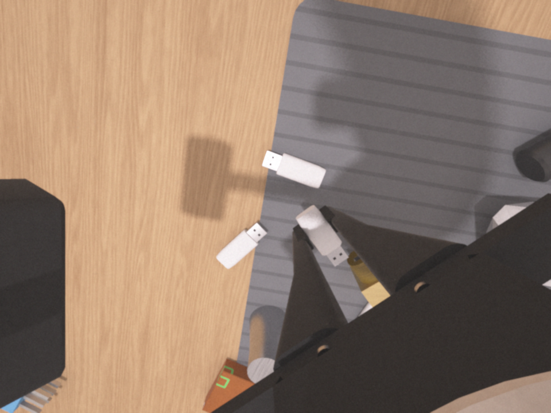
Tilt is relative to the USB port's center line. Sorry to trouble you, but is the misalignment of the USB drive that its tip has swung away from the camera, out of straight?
Yes
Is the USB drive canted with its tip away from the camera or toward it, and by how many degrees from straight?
Tip away from the camera, 3°
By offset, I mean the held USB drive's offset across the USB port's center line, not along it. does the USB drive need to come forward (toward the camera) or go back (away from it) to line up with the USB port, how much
back, 4 mm
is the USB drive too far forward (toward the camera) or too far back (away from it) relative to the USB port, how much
too far forward, 4 mm
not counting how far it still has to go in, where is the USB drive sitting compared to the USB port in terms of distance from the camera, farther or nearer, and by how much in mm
nearer, 4 mm
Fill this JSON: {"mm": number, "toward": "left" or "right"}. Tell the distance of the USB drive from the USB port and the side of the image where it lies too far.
{"mm": 14, "toward": "left"}
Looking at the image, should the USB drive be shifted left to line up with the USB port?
No
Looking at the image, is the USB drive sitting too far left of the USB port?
Yes
